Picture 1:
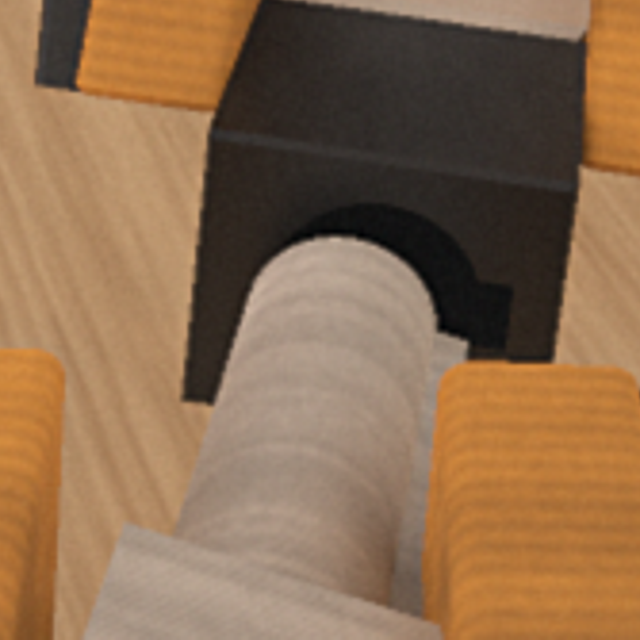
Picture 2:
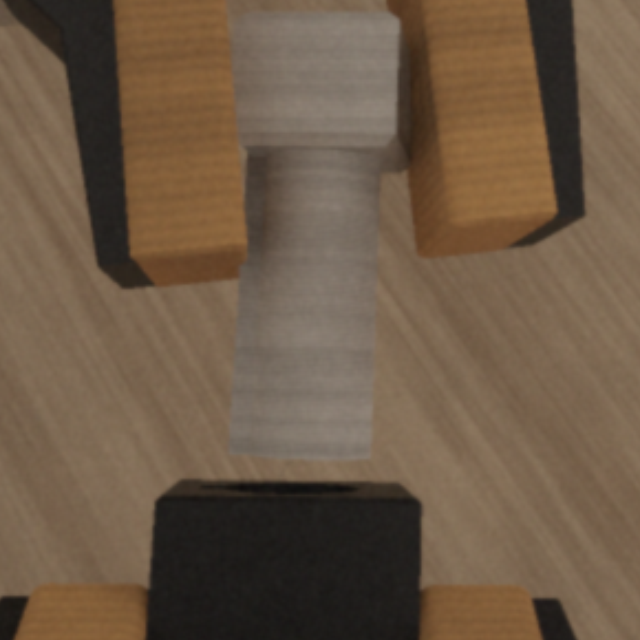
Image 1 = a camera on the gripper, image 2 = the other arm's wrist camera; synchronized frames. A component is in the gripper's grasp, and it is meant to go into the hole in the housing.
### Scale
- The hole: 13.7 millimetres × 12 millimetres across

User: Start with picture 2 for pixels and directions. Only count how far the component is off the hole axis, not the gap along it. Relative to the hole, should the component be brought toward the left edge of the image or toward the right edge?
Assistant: It should be brought toward the left edge.
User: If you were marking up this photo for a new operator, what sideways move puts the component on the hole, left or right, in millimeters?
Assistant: Left, 1.6 mm
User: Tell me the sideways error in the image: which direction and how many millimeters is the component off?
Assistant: Right, 1.6 mm
